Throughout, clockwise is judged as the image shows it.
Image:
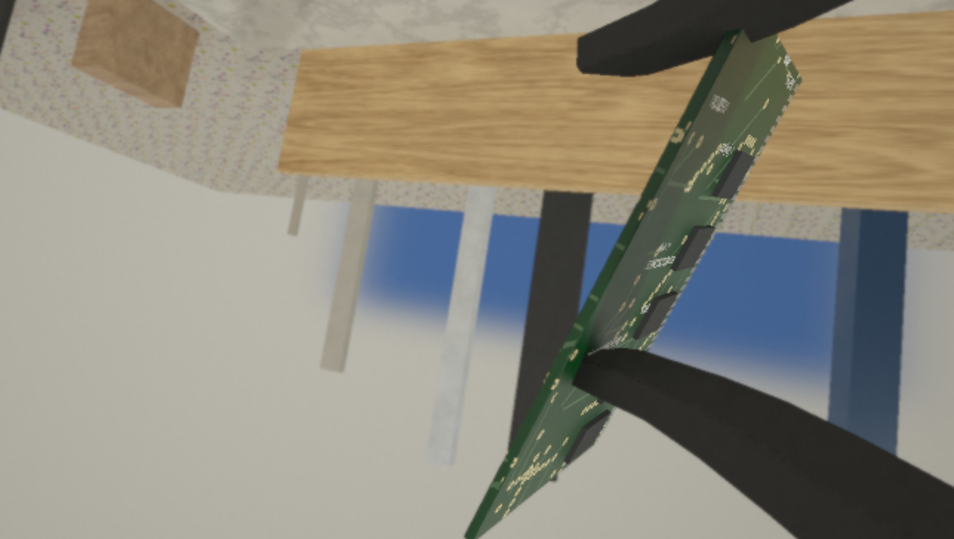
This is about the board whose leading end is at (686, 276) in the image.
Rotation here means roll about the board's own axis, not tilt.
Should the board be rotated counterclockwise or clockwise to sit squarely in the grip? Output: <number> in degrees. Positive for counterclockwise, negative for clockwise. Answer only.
26
